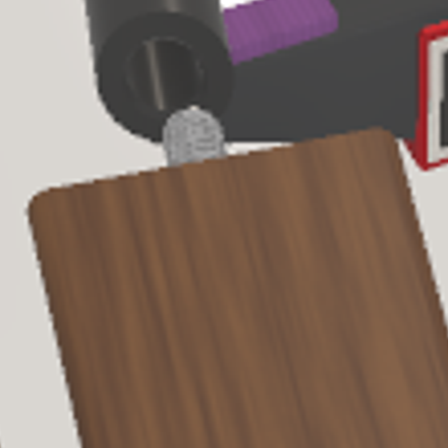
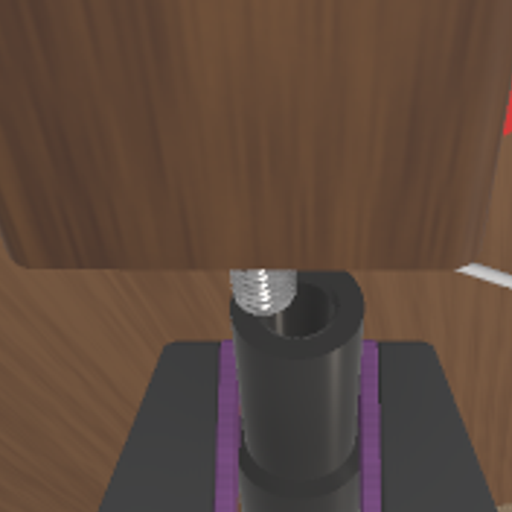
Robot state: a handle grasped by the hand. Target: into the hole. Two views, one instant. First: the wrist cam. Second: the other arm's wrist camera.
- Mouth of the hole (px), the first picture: (165, 80)
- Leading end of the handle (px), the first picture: (191, 135)
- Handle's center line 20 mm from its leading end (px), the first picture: (230, 292)
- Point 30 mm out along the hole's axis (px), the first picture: (206, 324)
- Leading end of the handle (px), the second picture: (264, 291)
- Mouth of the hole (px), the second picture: (297, 305)
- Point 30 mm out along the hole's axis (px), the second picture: (291, 25)
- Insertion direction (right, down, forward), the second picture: [0.00, 0.56, 0.83]
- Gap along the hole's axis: 3.8 mm
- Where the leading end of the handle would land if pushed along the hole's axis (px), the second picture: (266, 317)
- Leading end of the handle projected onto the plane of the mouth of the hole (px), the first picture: (186, 106)
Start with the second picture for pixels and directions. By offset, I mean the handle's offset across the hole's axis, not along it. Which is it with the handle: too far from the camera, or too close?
Too close to the camera, 1.4 mm.
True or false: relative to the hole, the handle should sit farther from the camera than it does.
True
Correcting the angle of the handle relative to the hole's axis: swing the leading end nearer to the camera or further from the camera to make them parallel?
Nearer
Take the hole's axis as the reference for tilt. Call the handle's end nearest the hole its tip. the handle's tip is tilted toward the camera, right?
no
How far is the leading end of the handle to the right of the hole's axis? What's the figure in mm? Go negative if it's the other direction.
-3.1
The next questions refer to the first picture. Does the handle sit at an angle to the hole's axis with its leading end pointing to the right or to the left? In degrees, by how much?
3° left
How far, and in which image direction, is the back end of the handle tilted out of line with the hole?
3° to the right
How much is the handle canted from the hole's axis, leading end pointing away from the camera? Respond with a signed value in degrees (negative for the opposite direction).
0
